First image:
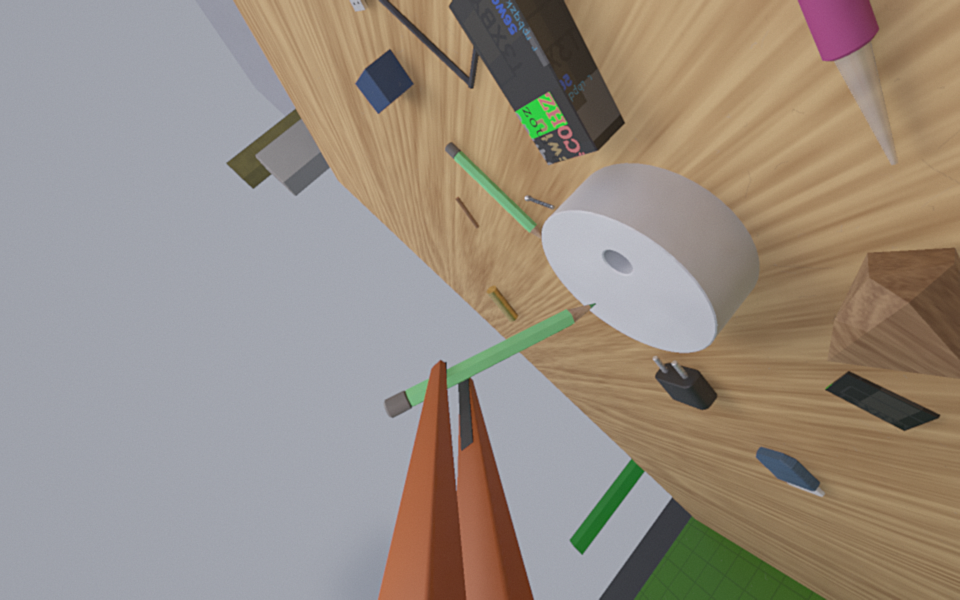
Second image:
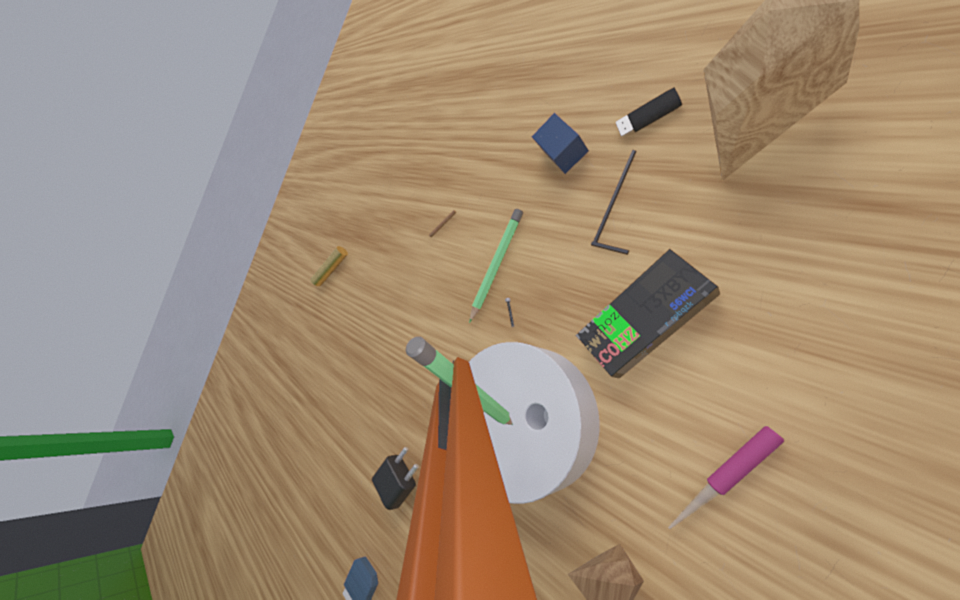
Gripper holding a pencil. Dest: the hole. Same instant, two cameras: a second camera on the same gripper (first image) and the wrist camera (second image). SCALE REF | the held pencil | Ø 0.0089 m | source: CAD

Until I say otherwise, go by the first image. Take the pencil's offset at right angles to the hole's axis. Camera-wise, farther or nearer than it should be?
Farther
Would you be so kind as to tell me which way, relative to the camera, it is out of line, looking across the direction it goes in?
Away from the camera
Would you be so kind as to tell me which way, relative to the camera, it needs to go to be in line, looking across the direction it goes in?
Toward the camera
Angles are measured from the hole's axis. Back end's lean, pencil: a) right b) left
b
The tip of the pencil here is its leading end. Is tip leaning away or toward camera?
away
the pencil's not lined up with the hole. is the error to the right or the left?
to the right
